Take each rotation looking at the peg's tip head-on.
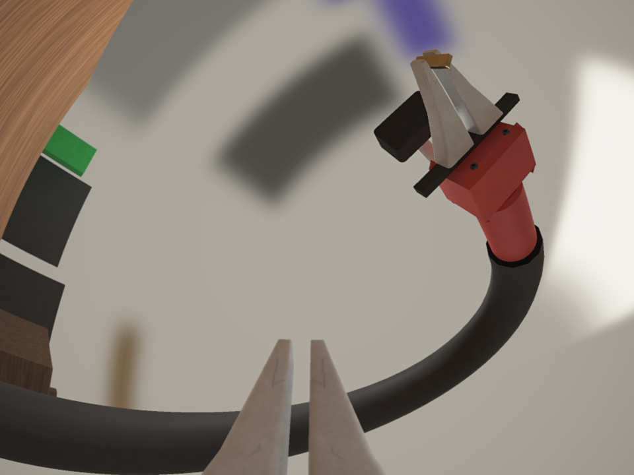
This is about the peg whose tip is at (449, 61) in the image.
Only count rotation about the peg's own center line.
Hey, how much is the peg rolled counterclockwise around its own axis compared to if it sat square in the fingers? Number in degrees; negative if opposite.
31
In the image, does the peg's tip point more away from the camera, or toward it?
Toward
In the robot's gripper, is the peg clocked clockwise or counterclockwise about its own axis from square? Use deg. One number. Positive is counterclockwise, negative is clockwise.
31
